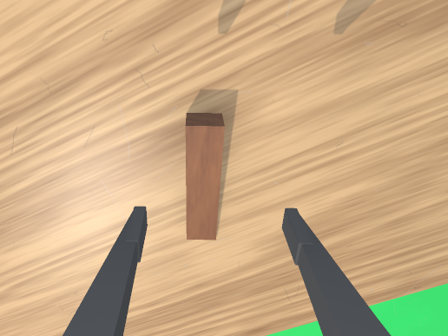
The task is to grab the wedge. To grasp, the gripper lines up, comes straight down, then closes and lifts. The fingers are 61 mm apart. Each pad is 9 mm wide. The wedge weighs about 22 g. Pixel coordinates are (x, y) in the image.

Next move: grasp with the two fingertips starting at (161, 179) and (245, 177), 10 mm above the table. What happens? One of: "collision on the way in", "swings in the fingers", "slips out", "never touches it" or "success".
success
